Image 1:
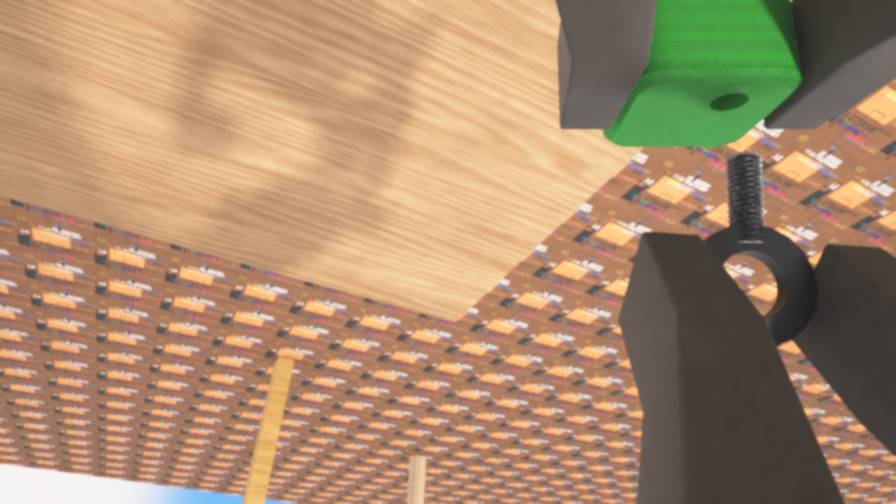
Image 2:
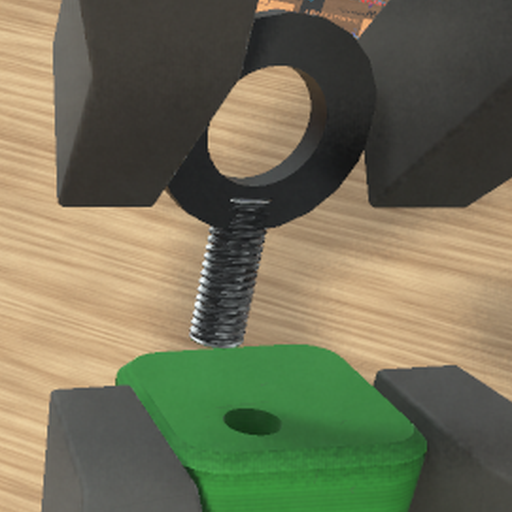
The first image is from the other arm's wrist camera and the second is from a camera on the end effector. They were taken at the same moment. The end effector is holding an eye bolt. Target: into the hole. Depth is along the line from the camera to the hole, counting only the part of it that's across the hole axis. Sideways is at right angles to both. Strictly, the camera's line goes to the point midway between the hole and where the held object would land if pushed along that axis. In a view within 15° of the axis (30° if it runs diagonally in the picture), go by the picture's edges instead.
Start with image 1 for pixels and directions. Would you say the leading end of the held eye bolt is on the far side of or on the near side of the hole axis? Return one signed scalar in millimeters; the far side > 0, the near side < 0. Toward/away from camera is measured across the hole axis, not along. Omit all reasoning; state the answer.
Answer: 5.8
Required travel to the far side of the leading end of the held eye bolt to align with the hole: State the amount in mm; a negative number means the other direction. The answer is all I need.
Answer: -5.8
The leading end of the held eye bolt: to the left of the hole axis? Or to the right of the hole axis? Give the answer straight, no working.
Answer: Right
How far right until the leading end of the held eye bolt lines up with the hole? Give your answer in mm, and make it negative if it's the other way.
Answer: -1.3
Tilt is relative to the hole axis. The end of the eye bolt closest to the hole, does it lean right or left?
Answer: It leans right.
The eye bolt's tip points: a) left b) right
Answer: b
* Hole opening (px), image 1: (728,102)
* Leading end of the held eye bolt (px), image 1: (743,156)
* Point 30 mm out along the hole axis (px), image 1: (747,266)
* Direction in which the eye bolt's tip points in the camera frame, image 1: [0.06, -0.98, 0.18]
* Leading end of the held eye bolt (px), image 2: (215,339)
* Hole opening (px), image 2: (252,421)
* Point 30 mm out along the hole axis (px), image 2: (305,158)
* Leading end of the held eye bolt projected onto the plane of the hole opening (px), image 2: (204,404)
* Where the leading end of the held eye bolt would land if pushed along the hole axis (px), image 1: (738,114)
